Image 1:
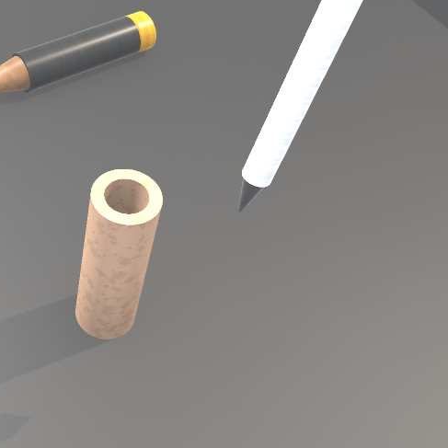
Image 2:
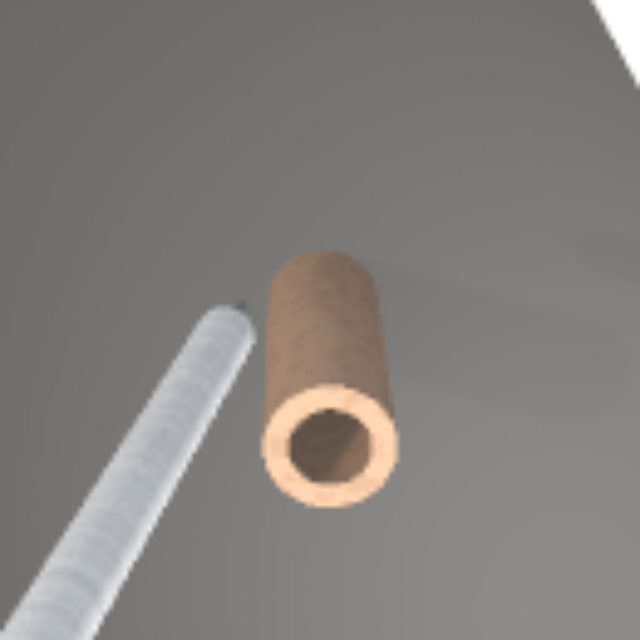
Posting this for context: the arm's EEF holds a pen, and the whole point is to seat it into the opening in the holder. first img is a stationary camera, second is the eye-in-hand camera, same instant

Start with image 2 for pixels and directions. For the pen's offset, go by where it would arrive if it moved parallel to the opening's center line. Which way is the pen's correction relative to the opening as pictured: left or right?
Right
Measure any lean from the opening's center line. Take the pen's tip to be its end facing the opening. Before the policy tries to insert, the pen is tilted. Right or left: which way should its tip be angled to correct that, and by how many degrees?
Left, 10.4 degrees
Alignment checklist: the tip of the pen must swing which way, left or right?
left
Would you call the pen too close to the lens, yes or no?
Yes
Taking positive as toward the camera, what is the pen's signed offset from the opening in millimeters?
+27 mm
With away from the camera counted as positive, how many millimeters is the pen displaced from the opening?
-27 mm
